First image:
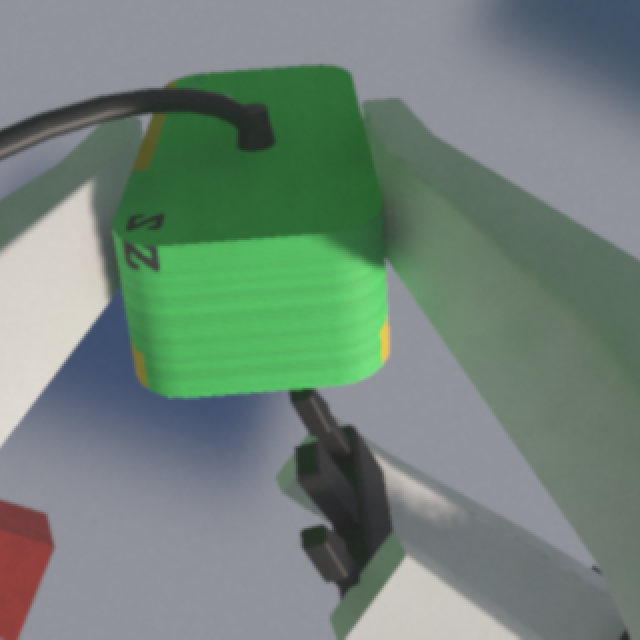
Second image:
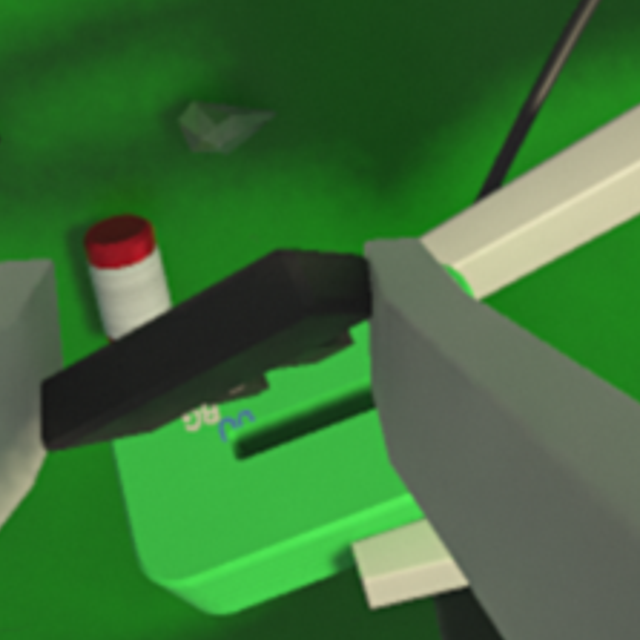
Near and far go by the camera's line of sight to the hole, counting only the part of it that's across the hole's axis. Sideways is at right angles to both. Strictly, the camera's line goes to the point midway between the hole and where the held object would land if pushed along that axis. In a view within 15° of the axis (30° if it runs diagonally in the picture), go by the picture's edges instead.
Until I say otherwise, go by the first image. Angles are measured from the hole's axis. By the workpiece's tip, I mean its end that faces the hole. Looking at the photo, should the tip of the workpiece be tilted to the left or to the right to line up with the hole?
To the right.
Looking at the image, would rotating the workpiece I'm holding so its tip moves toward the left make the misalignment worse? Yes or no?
Yes
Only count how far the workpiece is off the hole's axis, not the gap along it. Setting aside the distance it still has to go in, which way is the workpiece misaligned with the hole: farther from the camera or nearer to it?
Nearer
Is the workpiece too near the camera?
Yes
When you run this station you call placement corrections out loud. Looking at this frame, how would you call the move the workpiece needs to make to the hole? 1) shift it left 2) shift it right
1
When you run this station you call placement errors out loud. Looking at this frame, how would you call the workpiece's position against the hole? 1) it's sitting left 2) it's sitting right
2
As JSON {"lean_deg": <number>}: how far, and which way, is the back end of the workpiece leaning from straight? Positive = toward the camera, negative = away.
{"lean_deg": -19}
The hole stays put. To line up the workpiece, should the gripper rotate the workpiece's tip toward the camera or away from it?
Rotate the tip 19° away from the camera.
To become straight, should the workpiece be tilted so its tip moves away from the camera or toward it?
It should be tilted so its tip moves away from the camera.
